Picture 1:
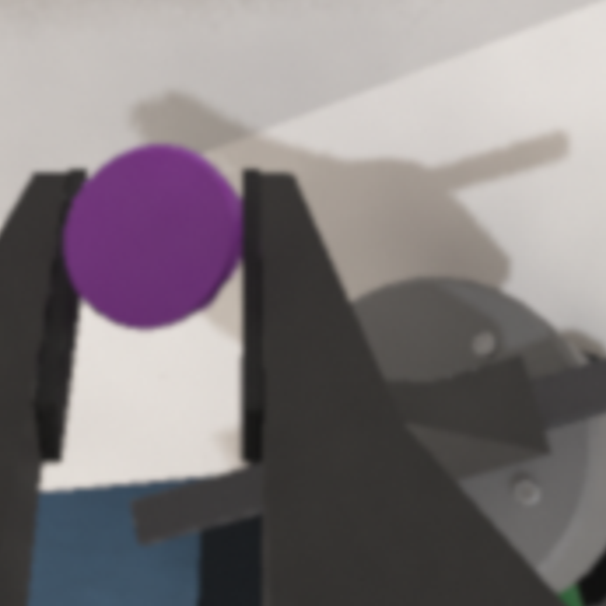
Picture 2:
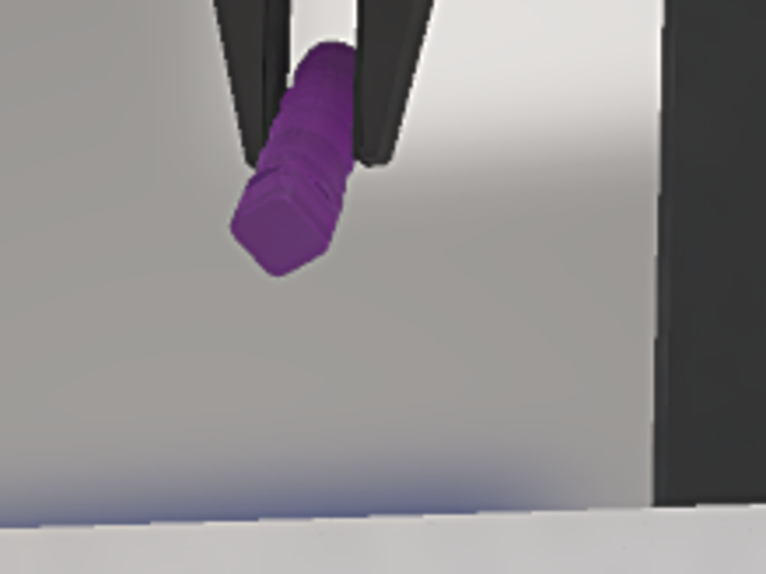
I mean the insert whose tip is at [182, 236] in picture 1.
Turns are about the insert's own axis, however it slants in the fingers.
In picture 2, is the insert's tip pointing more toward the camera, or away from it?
toward
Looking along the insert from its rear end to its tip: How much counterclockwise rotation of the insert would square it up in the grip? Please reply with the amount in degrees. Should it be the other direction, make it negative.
26
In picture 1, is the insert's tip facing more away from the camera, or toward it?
away
